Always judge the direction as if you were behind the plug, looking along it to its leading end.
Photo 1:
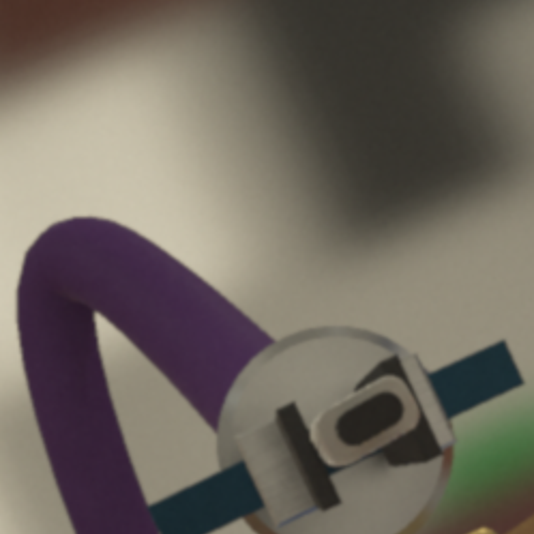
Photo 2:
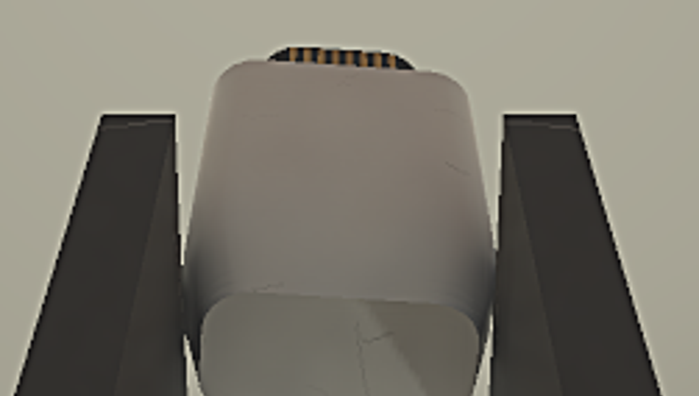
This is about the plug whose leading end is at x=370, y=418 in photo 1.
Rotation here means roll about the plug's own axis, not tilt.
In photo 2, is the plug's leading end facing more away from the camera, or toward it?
Away

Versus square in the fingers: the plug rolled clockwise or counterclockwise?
Clockwise
